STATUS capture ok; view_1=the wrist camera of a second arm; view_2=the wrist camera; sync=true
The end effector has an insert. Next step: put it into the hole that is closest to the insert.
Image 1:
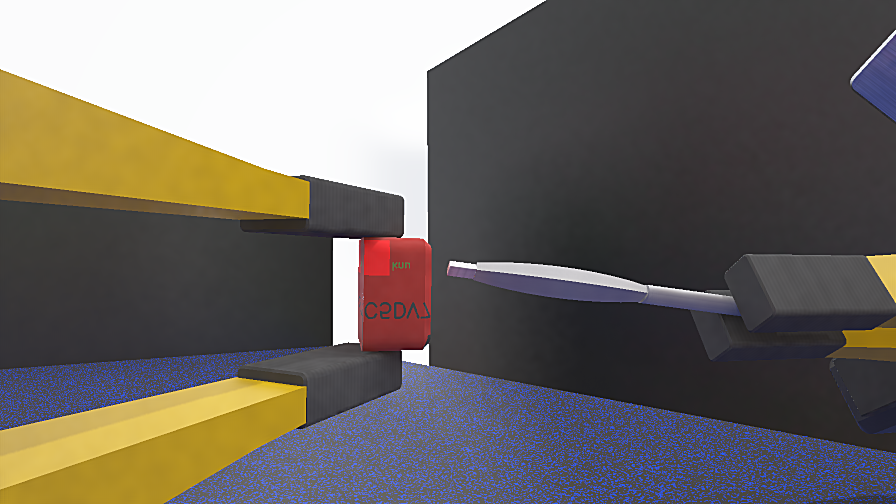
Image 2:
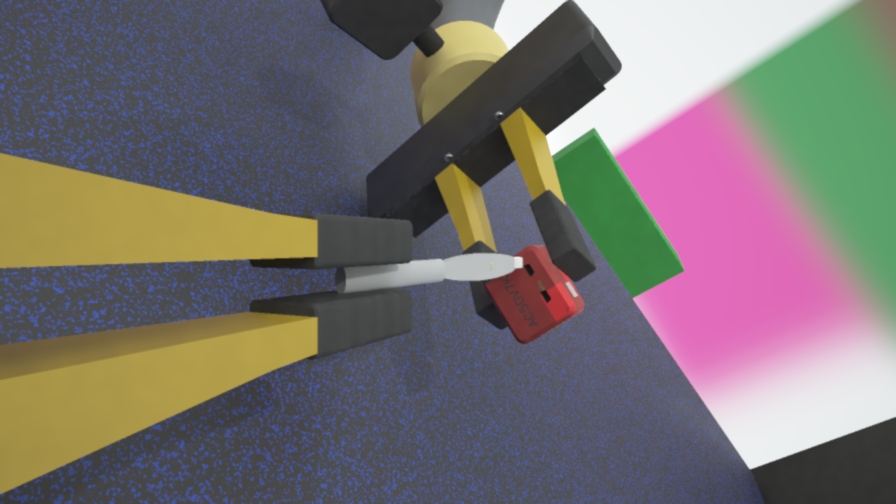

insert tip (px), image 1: (448, 267)
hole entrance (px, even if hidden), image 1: (427, 267)
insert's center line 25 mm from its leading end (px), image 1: (545, 280)
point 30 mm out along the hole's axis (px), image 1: (540, 268)
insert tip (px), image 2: (520, 262)
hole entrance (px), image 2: (529, 269)
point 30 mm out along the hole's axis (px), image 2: (500, 273)
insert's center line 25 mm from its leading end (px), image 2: (485, 266)
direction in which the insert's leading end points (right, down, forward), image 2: [0.55, -0.03, 0.83]
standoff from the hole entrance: 4.8 mm
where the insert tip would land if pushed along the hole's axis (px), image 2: (524, 262)
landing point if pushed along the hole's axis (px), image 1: (429, 267)

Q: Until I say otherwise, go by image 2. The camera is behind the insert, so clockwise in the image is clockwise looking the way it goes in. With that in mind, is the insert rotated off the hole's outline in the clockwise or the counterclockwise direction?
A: It's rotated off in the clockwise direction.

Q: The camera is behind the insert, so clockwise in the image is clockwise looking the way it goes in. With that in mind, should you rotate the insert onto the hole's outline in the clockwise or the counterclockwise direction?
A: Rotate it in the counterclockwise direction.

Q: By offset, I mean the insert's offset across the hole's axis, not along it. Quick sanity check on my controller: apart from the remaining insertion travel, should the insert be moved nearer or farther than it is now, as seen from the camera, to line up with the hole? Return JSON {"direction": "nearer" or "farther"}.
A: {"direction": "nearer"}

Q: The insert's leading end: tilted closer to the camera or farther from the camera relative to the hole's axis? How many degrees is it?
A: 8 deg closer

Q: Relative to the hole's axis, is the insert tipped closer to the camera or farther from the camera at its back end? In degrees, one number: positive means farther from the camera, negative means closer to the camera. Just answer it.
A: 8

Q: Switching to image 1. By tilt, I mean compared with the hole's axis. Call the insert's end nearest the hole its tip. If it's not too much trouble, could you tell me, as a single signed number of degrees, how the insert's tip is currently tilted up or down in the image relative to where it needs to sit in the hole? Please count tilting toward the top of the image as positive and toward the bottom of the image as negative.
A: +7°

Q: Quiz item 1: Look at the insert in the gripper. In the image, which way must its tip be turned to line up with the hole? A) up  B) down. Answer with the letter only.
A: B
